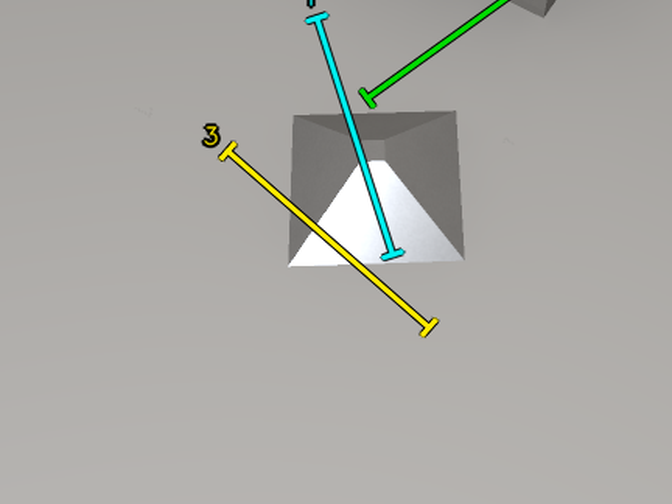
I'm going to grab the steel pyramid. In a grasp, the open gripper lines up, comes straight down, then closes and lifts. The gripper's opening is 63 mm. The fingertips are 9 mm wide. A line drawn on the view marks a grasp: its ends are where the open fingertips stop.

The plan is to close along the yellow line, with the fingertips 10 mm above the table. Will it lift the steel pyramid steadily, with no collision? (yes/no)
no
